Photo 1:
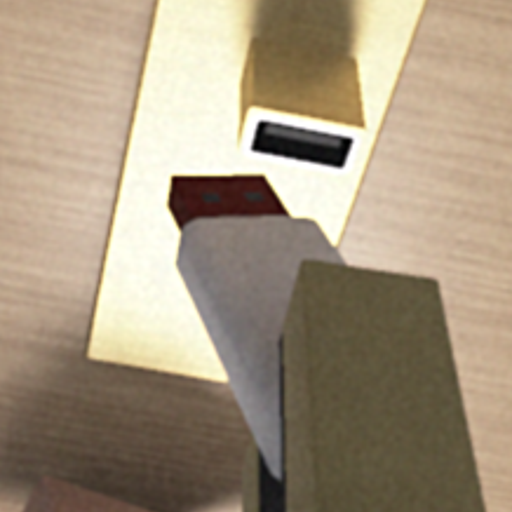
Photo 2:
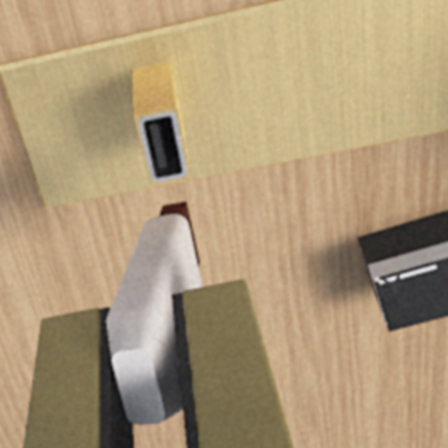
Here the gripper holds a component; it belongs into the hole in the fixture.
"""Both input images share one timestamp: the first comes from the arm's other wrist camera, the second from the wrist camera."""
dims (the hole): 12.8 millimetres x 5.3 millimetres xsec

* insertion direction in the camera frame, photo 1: [0.04, -0.64, 0.77]
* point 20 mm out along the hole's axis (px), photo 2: [170, 213]
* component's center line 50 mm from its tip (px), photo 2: [139, 385]
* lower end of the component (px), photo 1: [215, 188]

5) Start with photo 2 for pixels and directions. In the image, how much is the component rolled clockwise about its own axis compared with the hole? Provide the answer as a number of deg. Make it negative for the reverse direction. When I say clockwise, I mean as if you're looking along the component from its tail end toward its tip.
-2

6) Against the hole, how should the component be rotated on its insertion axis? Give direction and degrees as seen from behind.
Clockwise 2°
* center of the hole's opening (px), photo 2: [163, 147]
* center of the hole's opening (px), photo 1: [301, 144]
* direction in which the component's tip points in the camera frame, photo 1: [-0.28, -0.56, 0.78]
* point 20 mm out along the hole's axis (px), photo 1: [306, 242]
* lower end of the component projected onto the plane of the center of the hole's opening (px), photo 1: [217, 132]
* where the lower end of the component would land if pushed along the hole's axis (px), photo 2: [176, 193]

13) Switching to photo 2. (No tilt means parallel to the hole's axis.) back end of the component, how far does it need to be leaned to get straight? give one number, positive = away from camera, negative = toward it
+17°

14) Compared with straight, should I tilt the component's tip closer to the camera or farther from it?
Closer to the camera.

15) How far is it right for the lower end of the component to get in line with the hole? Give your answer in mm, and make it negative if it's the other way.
-1
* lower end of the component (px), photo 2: [181, 233]
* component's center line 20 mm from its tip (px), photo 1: [270, 285]

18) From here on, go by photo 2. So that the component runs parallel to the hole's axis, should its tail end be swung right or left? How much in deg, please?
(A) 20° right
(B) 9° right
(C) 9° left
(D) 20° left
B

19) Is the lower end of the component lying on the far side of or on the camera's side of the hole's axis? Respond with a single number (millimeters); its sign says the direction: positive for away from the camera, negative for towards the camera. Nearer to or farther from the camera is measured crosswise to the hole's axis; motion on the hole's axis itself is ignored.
11
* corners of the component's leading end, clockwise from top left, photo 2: [161, 204], [187, 200], [200, 262], [175, 265]

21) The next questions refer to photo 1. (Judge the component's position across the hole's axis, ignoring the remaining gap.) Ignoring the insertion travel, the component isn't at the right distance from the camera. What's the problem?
It's too close to the camera.
